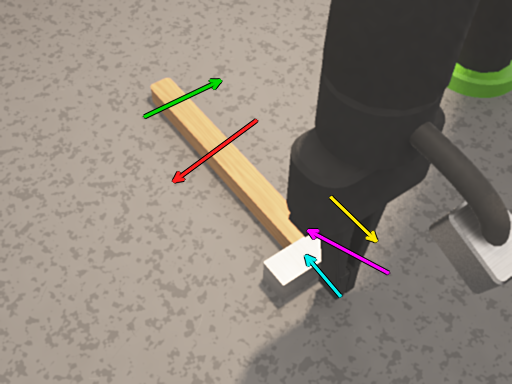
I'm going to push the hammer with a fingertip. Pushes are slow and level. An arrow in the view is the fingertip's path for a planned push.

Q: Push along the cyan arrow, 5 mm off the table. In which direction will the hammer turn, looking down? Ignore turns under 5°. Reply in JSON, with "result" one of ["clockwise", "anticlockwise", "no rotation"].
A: {"result": "no rotation"}
